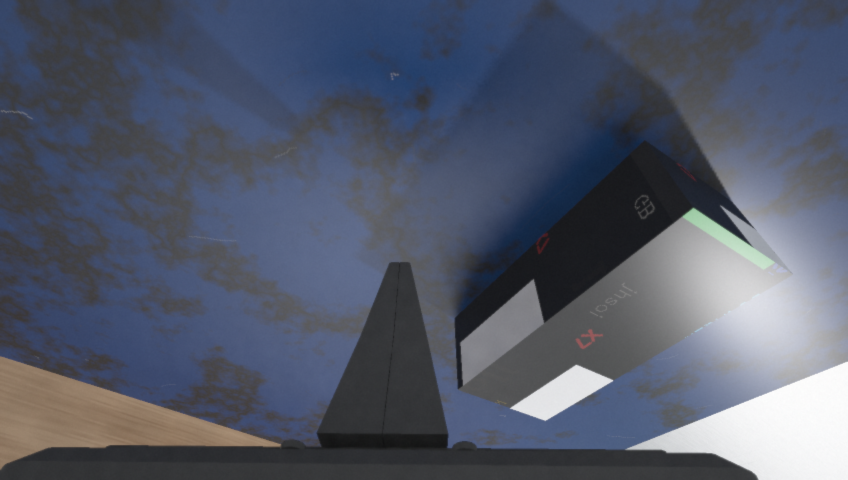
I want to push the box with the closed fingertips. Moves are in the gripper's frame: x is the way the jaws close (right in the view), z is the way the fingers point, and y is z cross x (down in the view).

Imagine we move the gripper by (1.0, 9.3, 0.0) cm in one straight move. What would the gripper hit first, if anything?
Nothing

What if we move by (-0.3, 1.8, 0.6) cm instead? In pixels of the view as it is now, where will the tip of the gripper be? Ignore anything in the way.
(394, 288)

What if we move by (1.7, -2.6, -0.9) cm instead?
(453, 223)

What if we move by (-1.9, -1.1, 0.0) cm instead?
(341, 241)

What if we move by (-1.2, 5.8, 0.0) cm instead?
(378, 362)
